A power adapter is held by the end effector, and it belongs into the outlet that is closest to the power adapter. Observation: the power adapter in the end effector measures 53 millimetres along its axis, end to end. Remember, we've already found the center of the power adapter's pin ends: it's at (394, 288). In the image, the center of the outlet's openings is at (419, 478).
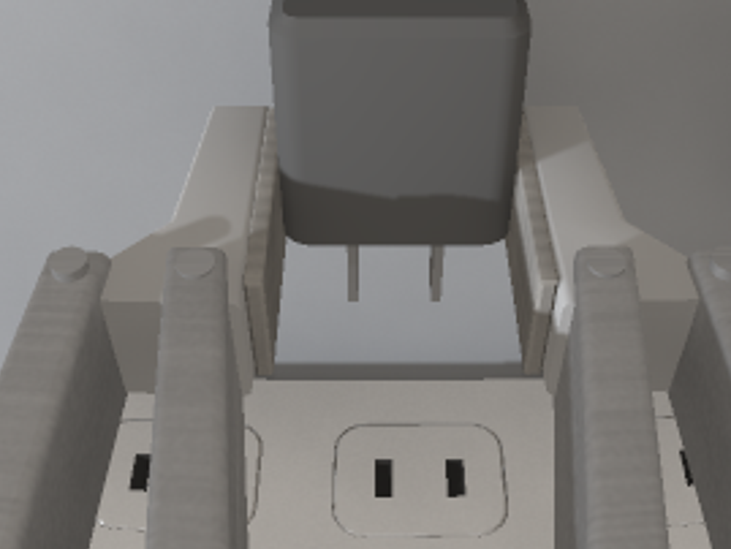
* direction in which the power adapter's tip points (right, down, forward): [0.00, 0.78, 0.62]
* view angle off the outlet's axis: 33°
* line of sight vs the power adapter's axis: 44°
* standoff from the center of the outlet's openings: 36.7 mm
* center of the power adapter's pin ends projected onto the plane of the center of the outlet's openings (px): (391, 427)
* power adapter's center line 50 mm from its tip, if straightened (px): (399, 5)
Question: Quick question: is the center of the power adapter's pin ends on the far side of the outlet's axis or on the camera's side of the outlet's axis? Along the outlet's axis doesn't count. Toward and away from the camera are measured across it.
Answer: far side
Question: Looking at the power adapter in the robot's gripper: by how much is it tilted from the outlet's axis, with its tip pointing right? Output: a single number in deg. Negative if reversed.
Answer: 0
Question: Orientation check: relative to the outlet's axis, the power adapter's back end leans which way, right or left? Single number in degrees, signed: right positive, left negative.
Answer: 0
